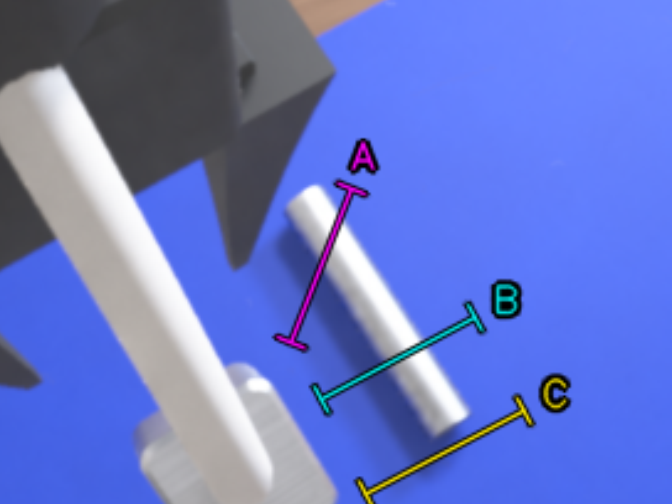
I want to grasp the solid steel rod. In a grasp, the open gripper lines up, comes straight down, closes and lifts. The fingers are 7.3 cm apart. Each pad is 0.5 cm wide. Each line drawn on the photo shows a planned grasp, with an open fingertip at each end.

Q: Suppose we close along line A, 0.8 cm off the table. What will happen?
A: It swings in the fingers, since they grip too far from its center of mass.
